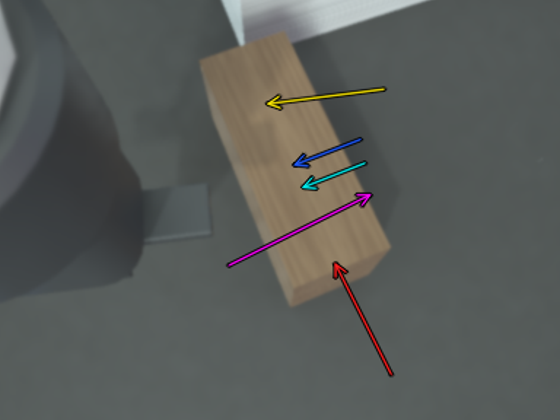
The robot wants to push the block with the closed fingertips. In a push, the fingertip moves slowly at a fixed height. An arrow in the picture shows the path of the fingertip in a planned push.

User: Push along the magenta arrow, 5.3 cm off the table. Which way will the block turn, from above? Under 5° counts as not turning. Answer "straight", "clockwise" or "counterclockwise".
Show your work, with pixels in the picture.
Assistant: The push goes from [228, 265] to [369, 194].
In the picture, it goes mostly right.
The center of mass is at [287, 172]. Projected to the push's height, it's at [288, 156].
The push's line passes below the center of mass.
Pushing right, below the center of mass, turns it counterclockwise.
Answer: counterclockwise
